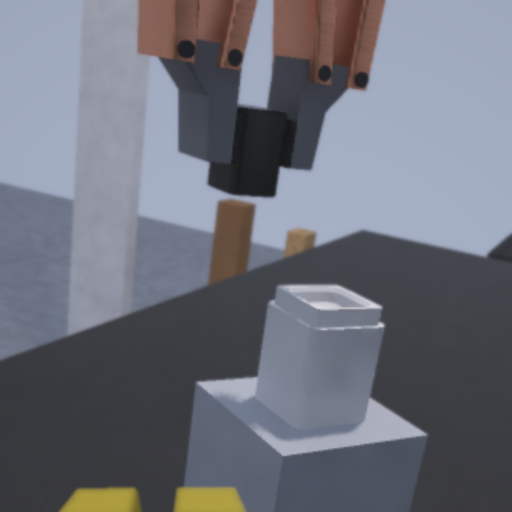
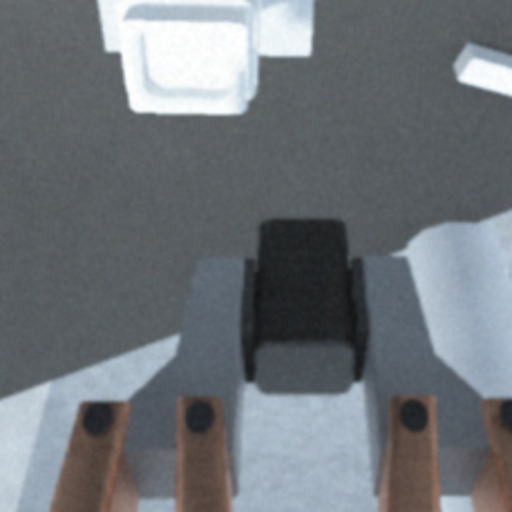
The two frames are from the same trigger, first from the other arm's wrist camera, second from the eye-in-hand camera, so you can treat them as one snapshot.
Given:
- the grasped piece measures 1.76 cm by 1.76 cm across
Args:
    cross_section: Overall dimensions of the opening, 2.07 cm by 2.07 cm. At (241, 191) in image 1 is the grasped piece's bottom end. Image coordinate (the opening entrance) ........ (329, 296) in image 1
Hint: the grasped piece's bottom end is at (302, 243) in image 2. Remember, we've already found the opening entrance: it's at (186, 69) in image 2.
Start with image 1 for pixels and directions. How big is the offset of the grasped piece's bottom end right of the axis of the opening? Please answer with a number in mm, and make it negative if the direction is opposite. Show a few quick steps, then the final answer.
Leading end at (241, 191), opening at (329, 296)
Gap along the axis ≈ 28.7 mm
Pushed straight in, it lands at (230, 279)
Its miss has a component of 100.6 px left
Scale that way ≈ 3.0 px/mm
Offset = 100.6 / 3.0 = 33.5 mm
Final answer: -33.5
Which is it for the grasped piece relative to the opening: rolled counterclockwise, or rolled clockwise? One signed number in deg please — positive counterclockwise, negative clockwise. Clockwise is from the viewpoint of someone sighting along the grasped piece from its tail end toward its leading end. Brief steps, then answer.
Across its leading end, its midline runs from (218, 190) to (262, 192)
Matched to the opening, that would run from (218, 189) to (263, 193)
So it's rolled about 2° counterclockwise
Final answer: 2
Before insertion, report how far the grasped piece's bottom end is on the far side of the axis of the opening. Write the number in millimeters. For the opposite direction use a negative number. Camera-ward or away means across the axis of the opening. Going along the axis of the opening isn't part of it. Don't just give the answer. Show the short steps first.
Image 1: leading end at (241, 191), opening at (329, 296)
Image 2: leading end at (302, 243), opening at (186, 69)
Let g be the gap along the axis, d the offset away from image 1's camera, and s the offset to the right in image 1
s ≈ -33.5 mm
In image 1 it looks 28.0 mm out along the axis: 0.97 g + 0.24 d + 0.02 s = 28.0
In image 2 it looks 31.1 mm out along the axis: 0.68 g + 0.68 d - 0.29 s = 31.1
Solving: g = 28.9 mm, d = 2.5 mm
Final answer: 2.5
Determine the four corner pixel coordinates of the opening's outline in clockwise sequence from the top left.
(286, 288), (336, 287), (372, 305), (321, 306)
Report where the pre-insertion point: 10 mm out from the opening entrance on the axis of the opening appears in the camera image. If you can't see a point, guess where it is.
(334, 267)
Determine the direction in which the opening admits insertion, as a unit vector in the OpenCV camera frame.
[-0.15, 0.91, 0.38]
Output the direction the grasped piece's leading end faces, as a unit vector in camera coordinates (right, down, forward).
[-0.15, 0.91, 0.39]
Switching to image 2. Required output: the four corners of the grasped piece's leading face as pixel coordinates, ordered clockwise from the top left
(261, 218), (344, 218), (341, 267), (263, 267)
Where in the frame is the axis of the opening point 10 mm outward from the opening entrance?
(180, 101)
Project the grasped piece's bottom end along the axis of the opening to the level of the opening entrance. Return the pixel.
(300, 138)
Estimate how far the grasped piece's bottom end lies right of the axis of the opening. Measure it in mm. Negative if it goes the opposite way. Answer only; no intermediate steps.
27.3
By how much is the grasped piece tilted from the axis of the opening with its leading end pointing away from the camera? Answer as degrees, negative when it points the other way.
0
